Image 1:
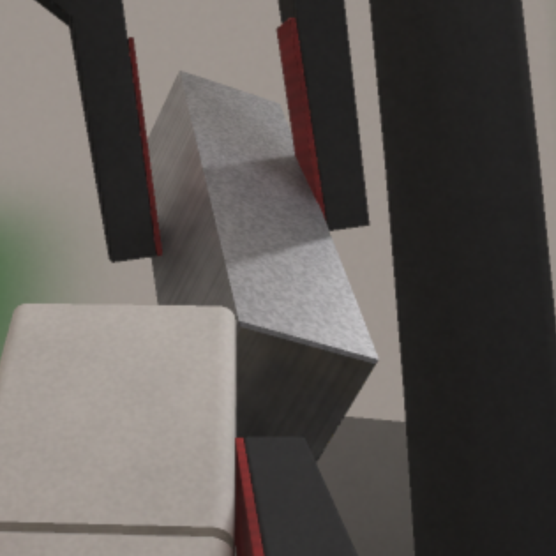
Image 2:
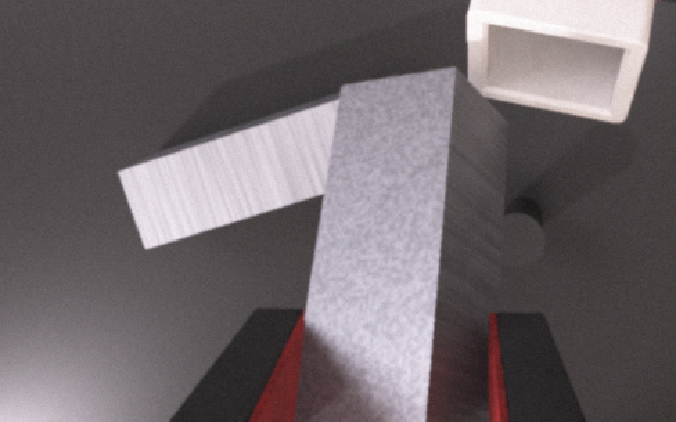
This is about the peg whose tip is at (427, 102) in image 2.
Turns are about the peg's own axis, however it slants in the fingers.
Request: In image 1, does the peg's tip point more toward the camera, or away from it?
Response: toward
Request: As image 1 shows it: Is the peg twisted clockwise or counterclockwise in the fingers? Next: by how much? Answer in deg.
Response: 26.3° clockwise
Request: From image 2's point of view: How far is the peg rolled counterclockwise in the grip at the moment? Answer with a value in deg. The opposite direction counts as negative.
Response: 26.3
